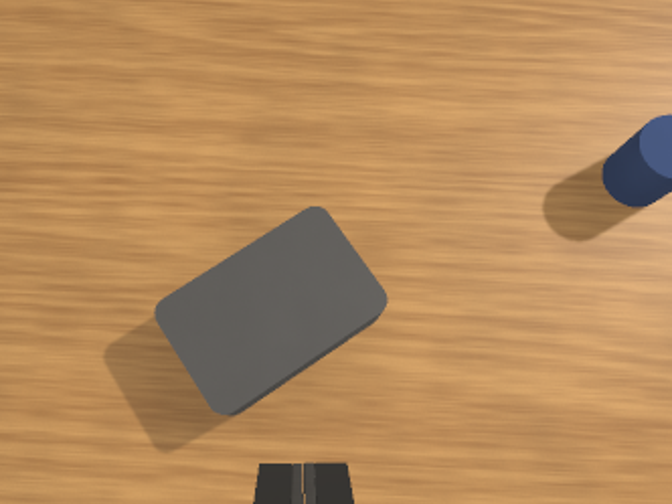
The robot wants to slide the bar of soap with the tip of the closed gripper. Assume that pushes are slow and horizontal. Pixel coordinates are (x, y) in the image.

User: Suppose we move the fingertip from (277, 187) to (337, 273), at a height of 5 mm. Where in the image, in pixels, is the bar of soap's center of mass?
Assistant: (273, 311)

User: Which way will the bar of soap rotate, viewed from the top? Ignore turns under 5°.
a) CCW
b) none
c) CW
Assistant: c
